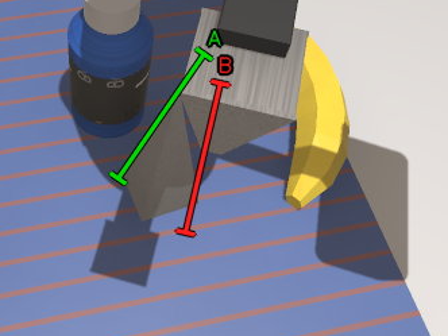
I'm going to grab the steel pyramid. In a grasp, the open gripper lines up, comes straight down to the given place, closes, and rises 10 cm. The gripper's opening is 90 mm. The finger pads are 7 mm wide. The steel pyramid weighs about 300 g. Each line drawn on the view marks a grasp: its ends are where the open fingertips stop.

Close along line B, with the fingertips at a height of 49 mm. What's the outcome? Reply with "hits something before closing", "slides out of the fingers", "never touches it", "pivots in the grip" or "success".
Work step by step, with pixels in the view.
Open fingertips: (185, 232) and (220, 83)
Way in: clear.
Between the pads: nothing. They close 4 mm to the side of it.
Answer: never touches it
